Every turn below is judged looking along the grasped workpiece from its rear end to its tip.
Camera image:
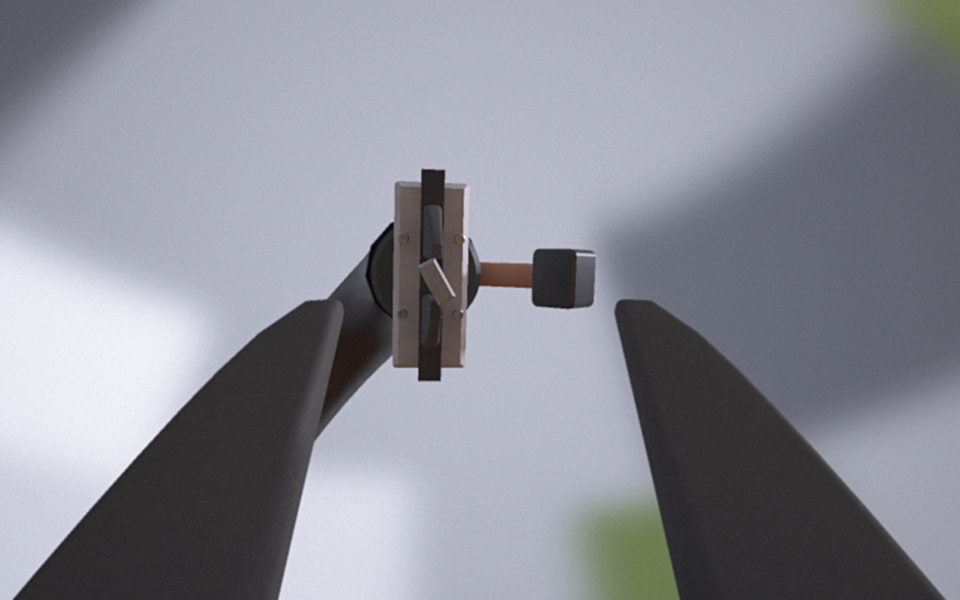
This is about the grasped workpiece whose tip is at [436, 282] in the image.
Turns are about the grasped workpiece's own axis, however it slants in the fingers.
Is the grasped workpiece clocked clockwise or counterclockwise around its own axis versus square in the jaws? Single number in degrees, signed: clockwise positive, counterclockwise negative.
30.1
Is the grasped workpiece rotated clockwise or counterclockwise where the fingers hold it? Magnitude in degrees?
Clockwise, 30.1°
